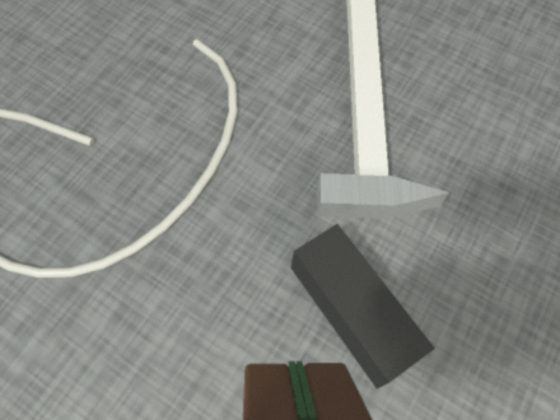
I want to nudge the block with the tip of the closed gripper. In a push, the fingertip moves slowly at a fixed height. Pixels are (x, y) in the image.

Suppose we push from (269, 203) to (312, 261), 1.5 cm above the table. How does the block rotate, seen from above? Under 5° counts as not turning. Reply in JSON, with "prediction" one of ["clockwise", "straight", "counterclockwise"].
{"prediction": "straight"}
